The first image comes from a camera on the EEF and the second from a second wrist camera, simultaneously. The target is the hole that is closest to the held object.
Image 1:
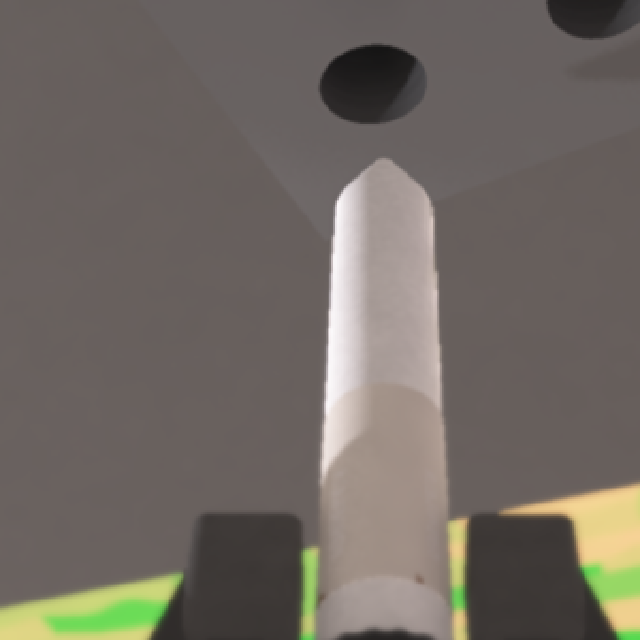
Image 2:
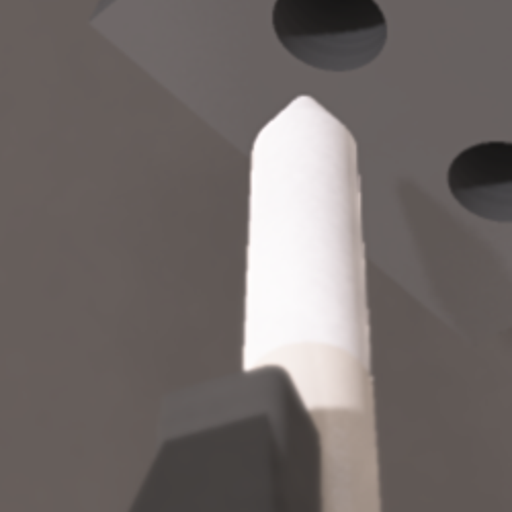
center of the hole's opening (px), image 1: (373, 85)
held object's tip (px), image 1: (383, 168)
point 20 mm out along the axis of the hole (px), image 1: (389, 231)
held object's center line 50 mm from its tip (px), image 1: (383, 548)
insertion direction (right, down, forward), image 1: [-0.08, -0.76, 0.65]
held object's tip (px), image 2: (304, 106)
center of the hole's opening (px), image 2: (329, 25)
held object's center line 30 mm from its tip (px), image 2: (306, 319)
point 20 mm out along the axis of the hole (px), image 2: (283, 167)
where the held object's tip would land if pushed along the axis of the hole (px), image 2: (331, 26)
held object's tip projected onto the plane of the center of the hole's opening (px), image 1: (374, 84)

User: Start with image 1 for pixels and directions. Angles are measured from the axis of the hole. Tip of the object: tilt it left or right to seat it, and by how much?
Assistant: Left by 3.3°

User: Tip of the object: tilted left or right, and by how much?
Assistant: Right by 3.3°

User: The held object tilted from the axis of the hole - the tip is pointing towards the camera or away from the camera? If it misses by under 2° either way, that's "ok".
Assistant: away

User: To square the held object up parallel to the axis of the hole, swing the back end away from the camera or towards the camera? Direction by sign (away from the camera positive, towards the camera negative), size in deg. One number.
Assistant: +15.4
